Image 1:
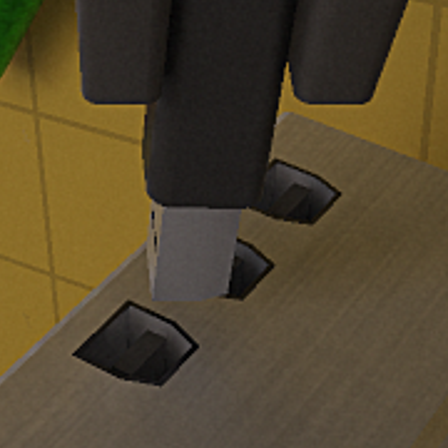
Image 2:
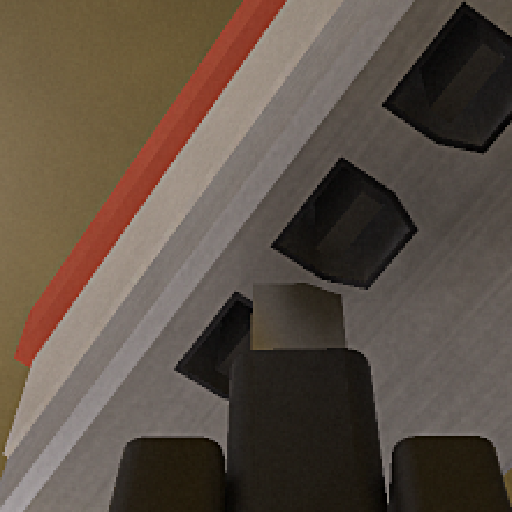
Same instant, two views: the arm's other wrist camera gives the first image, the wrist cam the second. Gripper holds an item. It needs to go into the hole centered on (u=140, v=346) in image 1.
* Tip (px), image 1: (186, 275)
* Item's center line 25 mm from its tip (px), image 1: (217, 52)
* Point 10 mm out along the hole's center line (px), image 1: (147, 266)
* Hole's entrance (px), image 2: (246, 356)
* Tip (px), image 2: (297, 323)
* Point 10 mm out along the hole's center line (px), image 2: (242, 419)
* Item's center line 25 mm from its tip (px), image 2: (304, 508)
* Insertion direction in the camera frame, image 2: [0.06, -0.56, 0.83]
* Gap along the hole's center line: 4.1 mm
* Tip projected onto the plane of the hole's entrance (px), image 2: (297, 300)
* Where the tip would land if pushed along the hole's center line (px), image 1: (182, 307)
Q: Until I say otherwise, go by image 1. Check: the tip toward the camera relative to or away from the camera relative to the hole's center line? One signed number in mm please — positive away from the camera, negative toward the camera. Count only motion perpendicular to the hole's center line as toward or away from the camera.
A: 6.3
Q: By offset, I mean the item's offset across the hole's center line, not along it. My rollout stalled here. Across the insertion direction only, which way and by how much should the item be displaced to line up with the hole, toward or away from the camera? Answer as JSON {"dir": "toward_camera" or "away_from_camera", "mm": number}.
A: {"dir": "toward_camera", "mm": 6.3}
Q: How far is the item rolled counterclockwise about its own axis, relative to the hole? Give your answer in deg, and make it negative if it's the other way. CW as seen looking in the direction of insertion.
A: 37
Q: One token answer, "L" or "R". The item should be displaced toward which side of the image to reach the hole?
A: L
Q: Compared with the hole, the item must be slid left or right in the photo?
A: Left
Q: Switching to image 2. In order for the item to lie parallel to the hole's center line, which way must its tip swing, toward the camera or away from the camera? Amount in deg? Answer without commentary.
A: 0°
